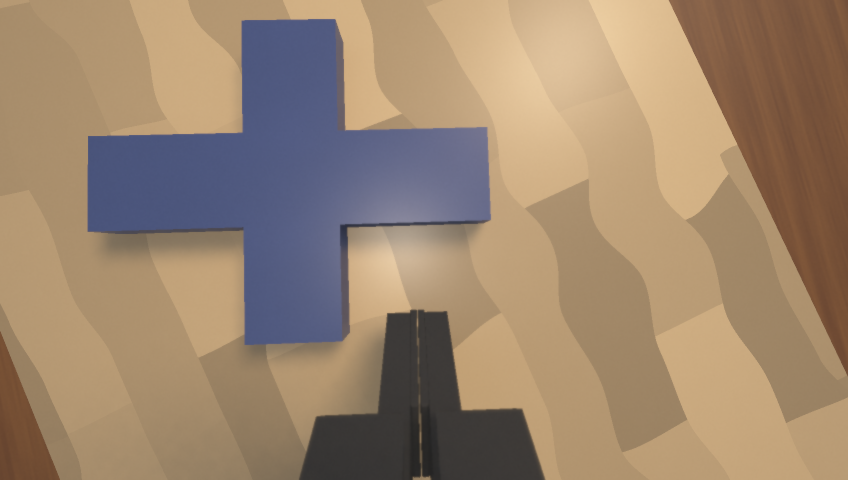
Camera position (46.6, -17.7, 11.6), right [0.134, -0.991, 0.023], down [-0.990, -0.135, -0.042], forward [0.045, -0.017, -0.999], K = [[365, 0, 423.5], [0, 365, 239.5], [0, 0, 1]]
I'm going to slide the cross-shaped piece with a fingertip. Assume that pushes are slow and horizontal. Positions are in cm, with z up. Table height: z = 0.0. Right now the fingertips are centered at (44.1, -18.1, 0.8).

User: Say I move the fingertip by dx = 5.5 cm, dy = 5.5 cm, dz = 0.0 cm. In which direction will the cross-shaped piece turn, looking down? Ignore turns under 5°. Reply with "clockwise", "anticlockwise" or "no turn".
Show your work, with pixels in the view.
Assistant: The push goes from (417, 341) to (259, 133).
In the view, it goes mostly up.
The center of mass is at (297, 182).
The push's line passes through the center of mass.
Pushing up, through the center of mass, slides it with almost no turn.
Answer: no turn

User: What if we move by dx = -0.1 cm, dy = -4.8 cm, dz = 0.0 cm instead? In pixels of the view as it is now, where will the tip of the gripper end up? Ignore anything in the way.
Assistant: (580, 367)
